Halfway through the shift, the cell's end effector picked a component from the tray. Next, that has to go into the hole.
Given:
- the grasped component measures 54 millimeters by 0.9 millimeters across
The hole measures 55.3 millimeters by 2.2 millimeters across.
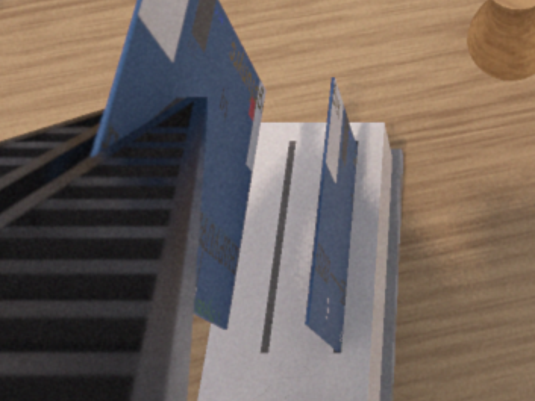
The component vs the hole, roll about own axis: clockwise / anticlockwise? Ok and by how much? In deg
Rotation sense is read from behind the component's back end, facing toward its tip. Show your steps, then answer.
Across its tip, its midline runs from [226, 322] to [263, 95]
Matched to the hole, that would run from [226, 322] to [263, 95]
So it's rolled about 0°
Answer: 0°
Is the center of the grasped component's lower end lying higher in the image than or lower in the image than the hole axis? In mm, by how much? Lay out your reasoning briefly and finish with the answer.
Tip at [246, 199], hole at [279, 238]
Gap along the axis ≈ 42.6 mm
Pushed straight in, it lands at [279, 238]
Its miss has a component of 0.2 px toward the bottom of the picture
Scale that way ≈ 3.86 px/mm
Offset = 0.2 / 3.86 = 0.1 mm
Answer: 0.1 mm lower
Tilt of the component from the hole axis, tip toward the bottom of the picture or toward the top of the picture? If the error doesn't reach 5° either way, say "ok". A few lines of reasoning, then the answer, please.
Tip at [246, 199]
50 mm back along its center line: [189, 129]
If it were straight, that would be at [189, 129]
The difference has a component of 0.2 px toward the bottom of the picture
At about 5.42 px/mm, that's 0.2 / 5.42 = 0.0 mm
Its back end leans asin(0.0 / 50) = 0° that way
Answer: ok
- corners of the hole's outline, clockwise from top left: [289, 141], [296, 141], [268, 352], [260, 352]
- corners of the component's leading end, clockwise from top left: [262, 95], [265, 95], [228, 322], [224, 322]
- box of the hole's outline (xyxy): [260, 141, 296, 352]
